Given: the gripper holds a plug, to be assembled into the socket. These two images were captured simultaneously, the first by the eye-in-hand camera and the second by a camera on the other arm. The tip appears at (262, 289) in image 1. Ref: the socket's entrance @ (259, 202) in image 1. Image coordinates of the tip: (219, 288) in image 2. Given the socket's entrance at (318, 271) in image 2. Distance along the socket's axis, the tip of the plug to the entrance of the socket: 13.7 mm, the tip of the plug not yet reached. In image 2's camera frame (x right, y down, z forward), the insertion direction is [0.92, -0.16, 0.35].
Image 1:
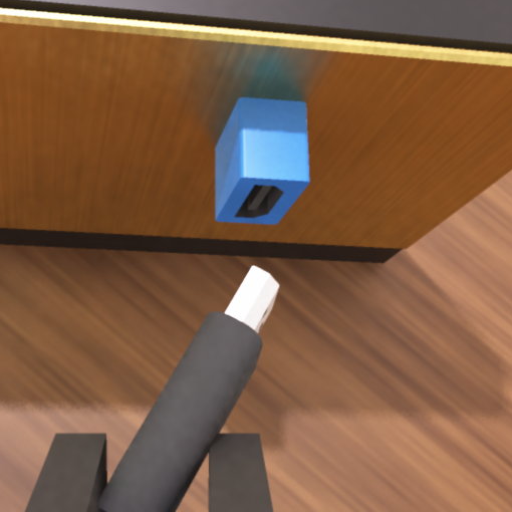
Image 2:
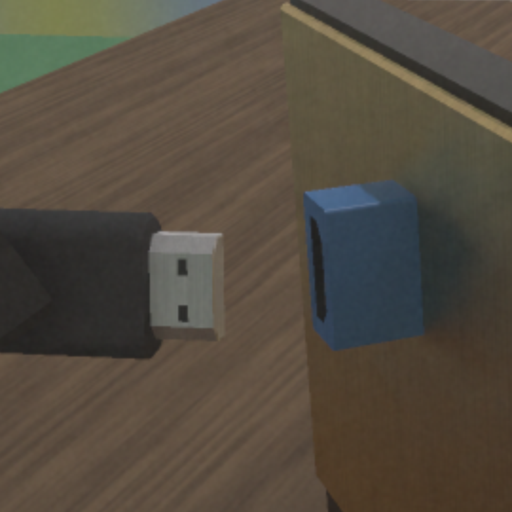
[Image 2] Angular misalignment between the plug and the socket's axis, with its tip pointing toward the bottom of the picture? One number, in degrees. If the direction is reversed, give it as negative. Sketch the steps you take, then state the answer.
Tip at (219, 288)
20 mm back along its center line: (74, 283)
If it were straight, that would be at (65, 313)
The difference has a component of 28.8 px toward the top of the picture
At about 7.67 px/mm, that's 28.8 / 7.67 = 3.8 mm
Its back end leans asin(3.8 / 20) = 11° that way, so its tip points toward the bottom of the picture
So: 11
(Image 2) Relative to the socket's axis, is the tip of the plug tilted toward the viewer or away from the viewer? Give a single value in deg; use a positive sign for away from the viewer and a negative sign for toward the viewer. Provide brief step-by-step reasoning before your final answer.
If it were straight, the plug would be seen about 79° from end-on
It's seen about 107° from end-on
Its back end leans 107 - 79 = 28° away from the viewer, so its tip points toward the viewer
So: -28
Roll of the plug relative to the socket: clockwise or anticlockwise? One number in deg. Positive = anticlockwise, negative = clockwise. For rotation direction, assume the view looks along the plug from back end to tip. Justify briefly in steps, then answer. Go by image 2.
Across its tip, its midline runs from (218, 235) to (220, 340)
Matched to the socket, that would run from (215, 237) to (222, 338)
So it's rolled about 10° anticlockwise
So: 10
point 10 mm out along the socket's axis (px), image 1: (261, 265)
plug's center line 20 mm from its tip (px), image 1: (196, 404)
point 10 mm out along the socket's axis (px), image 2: (246, 283)
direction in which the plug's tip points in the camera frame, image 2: [0.99, 0.03, -0.14]
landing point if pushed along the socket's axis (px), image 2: (319, 272)
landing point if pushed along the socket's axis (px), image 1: (260, 202)
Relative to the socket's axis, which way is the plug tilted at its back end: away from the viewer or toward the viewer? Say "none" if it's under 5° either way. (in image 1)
toward
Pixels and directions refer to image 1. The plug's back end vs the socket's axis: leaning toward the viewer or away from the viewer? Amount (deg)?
toward, 9°
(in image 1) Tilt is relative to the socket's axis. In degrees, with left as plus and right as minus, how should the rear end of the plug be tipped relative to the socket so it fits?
-29°
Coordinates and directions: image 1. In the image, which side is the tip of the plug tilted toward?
Right
